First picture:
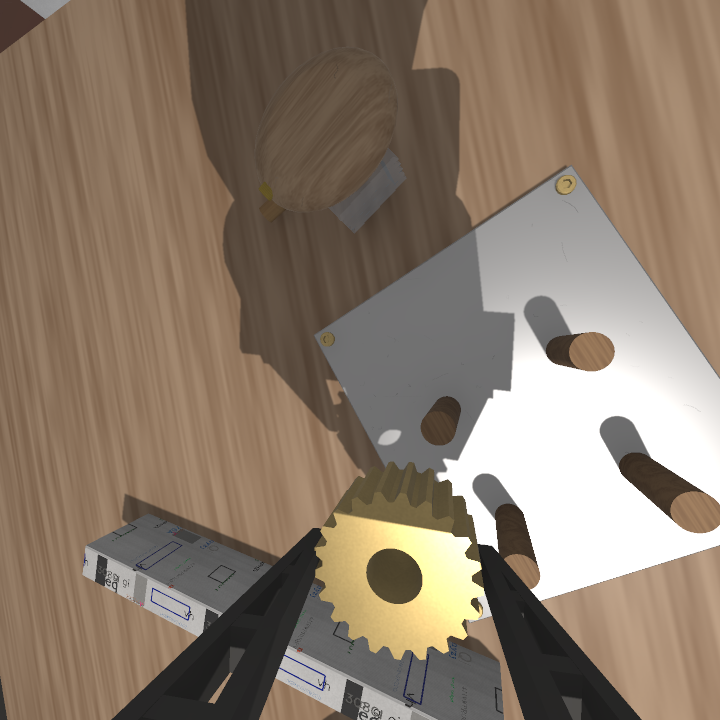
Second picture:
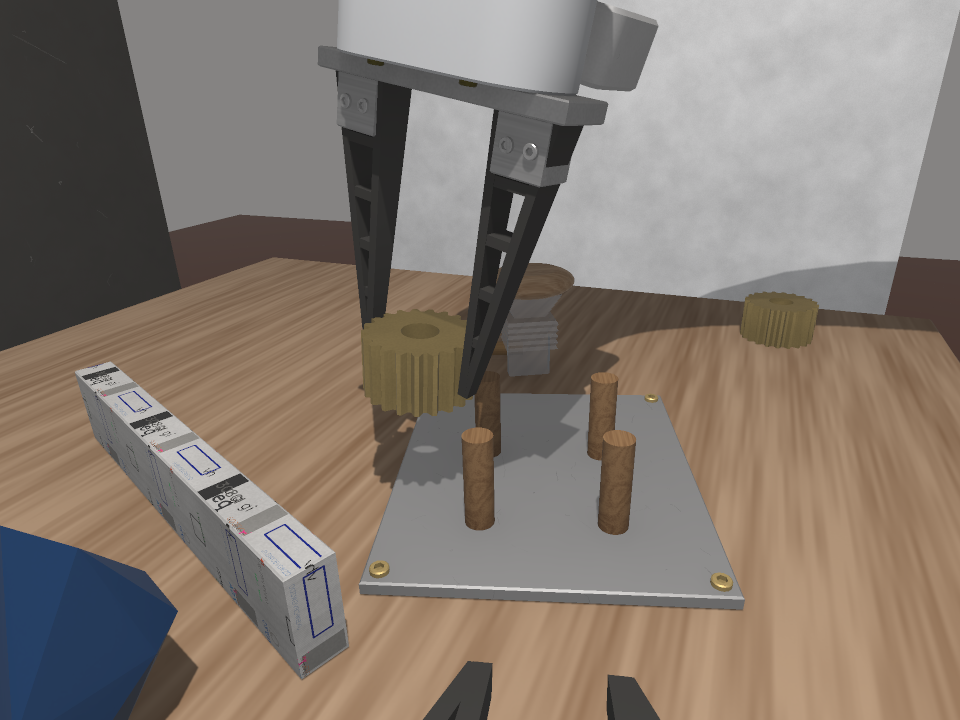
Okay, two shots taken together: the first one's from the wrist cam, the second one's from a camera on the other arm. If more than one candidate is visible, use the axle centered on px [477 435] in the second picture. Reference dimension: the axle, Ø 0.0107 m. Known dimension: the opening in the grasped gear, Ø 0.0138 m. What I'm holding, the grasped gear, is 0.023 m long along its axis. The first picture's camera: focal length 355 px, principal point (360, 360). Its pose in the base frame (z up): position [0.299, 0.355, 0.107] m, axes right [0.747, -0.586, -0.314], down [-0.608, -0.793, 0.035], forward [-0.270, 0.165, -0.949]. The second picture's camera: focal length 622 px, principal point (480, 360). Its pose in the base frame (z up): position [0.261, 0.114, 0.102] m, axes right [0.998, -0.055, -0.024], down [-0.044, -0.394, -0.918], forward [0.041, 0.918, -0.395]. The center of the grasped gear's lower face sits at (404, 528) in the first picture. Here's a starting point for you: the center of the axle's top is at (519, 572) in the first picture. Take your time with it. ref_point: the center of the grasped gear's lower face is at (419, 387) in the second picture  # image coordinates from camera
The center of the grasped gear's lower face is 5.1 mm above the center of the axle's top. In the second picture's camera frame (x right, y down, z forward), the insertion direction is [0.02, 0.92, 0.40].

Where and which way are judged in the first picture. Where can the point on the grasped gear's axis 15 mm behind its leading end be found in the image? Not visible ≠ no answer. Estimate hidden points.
(398, 556)
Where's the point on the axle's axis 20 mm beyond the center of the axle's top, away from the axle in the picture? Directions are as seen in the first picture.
(529, 623)
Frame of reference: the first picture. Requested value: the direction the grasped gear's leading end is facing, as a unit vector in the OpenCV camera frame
[0.23, -0.04, 0.97]
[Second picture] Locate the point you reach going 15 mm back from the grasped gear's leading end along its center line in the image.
(420, 351)
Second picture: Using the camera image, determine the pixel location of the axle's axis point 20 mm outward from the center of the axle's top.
(475, 381)
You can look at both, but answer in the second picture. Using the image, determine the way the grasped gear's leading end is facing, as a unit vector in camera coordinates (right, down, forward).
[-0.05, 0.89, 0.45]
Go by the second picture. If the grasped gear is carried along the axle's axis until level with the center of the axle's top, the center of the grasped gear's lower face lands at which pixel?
(420, 399)
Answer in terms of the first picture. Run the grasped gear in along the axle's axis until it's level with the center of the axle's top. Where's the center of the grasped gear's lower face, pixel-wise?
(407, 520)
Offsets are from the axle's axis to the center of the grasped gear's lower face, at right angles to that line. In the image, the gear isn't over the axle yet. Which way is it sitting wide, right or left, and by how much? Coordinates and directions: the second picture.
Left, 19.4 mm
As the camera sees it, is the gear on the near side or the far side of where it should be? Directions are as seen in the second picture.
the far side
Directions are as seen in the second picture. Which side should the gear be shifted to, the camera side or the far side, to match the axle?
The camera side, 28.8 mm.
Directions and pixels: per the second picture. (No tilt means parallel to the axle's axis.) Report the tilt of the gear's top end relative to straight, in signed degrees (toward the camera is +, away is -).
+4°
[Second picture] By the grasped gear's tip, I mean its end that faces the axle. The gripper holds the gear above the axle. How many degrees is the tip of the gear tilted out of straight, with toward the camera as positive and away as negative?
-4°
